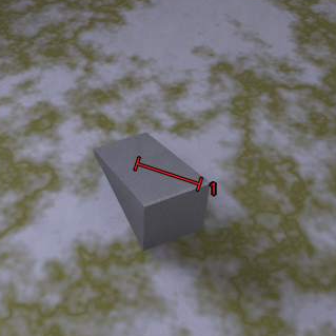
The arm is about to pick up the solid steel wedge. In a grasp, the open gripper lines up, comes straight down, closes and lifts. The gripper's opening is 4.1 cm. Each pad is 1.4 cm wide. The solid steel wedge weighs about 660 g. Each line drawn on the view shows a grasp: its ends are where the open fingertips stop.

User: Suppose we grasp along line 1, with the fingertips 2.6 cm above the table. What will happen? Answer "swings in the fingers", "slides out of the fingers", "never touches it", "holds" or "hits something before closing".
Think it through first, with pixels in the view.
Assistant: Open fingertips: (137, 163) and (199, 184)
Way in: a finger hits the solid steel wedge at (203, 177).
Answer: hits something before closing
